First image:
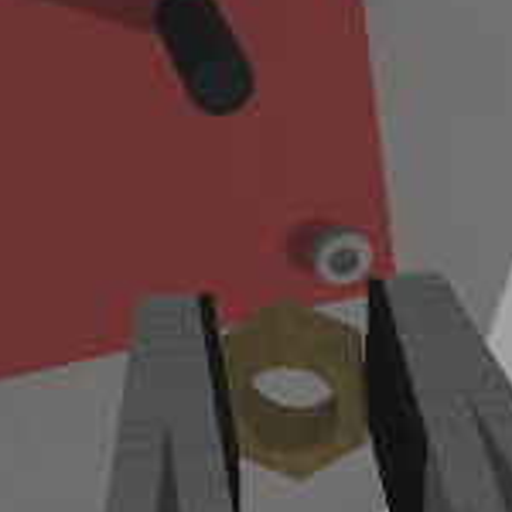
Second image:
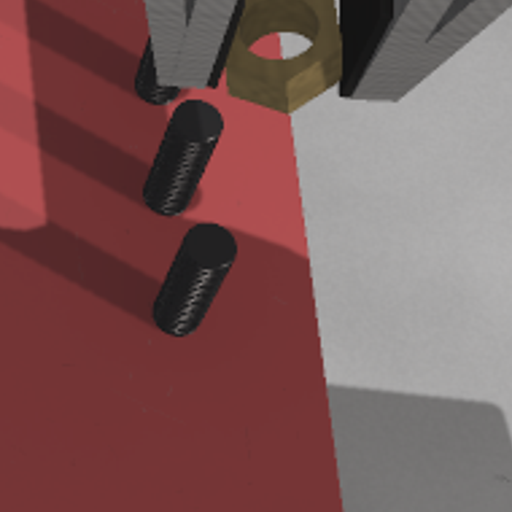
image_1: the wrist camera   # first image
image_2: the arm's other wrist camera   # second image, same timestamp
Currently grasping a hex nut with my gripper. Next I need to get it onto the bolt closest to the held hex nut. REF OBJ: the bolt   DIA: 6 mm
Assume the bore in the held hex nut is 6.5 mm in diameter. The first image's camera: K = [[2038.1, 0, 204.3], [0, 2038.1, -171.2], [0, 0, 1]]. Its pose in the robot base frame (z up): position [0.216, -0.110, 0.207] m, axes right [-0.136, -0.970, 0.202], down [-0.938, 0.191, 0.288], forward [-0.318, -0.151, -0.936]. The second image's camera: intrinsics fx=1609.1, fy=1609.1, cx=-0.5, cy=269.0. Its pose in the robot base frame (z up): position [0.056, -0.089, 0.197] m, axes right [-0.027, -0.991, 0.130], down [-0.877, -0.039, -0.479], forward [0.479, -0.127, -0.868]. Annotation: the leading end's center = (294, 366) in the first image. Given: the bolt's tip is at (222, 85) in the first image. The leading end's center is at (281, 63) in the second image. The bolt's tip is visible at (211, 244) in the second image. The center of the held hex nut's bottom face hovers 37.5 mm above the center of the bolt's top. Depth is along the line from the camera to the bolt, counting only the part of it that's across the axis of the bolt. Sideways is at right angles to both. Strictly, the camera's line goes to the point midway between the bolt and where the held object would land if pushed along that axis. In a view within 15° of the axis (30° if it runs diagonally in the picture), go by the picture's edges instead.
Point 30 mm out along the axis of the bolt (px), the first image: (310, 256)
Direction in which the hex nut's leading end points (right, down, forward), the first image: [0.11, -0.32, 0.94]
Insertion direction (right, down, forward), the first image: [-0.20, -0.29, 0.94]
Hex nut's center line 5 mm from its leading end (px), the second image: (279, 27)
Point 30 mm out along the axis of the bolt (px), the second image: (291, 82)
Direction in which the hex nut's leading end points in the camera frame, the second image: [0.19, 0.48, 0.86]
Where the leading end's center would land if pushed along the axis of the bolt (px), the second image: (181, 271)
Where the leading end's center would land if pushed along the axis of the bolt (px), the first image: (187, 131)
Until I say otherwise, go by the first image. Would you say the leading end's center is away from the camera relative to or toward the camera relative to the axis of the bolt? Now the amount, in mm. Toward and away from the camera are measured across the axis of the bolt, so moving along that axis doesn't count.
Away, 2.4 mm
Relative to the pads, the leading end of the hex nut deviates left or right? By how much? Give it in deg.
Right, 13°
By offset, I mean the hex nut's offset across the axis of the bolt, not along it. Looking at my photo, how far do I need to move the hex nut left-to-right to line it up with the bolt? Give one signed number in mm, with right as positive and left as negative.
+4.3 mm
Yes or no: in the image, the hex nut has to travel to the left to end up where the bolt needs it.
No
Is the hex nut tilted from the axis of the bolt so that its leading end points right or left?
Right
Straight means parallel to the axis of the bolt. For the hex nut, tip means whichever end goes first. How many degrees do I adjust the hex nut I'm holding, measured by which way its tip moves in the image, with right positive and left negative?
-17°
